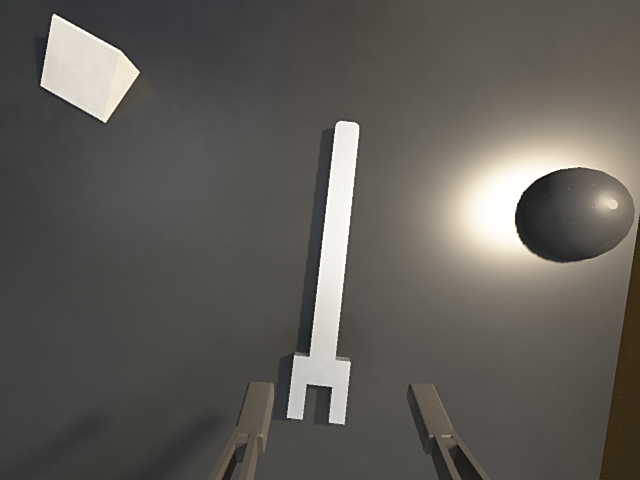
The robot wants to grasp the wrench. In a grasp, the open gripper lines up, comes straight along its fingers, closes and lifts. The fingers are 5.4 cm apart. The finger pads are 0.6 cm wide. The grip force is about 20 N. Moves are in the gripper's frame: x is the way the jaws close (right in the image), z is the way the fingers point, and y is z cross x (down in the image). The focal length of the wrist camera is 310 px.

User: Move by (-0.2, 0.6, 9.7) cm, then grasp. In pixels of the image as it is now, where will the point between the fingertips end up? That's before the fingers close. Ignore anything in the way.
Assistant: (329, 290)

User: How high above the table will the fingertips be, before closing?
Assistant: 0.7 cm

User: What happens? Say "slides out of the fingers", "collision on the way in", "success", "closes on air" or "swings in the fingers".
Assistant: success
